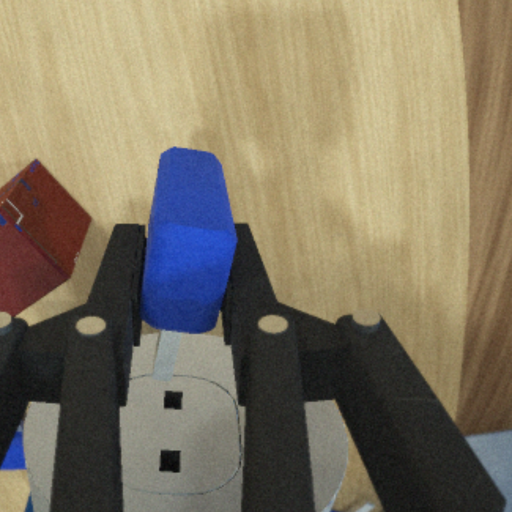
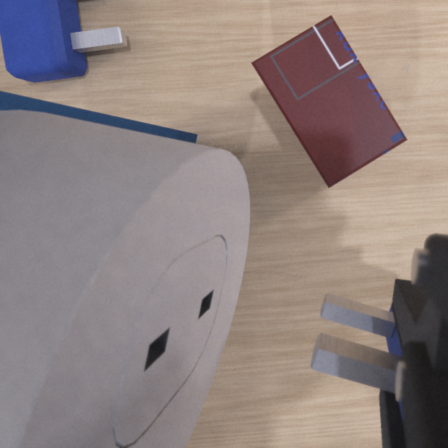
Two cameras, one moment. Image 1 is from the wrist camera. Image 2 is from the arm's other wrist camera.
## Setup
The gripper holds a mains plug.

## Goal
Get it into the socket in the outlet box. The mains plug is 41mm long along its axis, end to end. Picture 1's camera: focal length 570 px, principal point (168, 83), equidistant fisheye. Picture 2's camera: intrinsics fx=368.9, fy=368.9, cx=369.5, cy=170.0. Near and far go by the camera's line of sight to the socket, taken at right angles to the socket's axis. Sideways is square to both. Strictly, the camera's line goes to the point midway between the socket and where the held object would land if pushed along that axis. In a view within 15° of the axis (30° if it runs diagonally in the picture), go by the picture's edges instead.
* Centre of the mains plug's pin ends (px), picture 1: (162, 341)
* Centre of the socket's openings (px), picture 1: (171, 429)
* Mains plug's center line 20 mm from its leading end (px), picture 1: (177, 270)
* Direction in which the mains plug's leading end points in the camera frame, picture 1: [-0.16, 0.96, 0.21]
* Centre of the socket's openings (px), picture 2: (185, 323)
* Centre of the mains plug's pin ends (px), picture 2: (318, 324)
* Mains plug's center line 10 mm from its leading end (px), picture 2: (362, 336)
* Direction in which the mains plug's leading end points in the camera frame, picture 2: [-0.95, -0.31, -0.06]
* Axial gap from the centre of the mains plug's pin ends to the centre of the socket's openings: 27 mm
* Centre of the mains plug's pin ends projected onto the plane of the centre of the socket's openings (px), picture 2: (194, 300)
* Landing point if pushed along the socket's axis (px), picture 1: (157, 420)

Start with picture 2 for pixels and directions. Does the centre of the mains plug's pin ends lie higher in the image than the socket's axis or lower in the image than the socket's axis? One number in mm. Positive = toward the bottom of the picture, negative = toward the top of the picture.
-5

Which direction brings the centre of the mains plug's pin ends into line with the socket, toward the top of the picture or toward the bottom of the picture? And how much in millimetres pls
5 mm down

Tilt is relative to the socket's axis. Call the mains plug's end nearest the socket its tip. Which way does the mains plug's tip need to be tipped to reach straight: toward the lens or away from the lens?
Away from the lens, by 4°.

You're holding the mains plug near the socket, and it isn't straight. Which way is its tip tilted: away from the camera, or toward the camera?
toward

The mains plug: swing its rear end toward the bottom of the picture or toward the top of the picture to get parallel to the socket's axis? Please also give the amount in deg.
5° up

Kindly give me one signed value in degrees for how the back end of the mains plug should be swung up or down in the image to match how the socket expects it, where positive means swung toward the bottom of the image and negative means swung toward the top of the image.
-5°

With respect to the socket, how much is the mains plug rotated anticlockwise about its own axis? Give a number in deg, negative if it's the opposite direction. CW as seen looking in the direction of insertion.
1
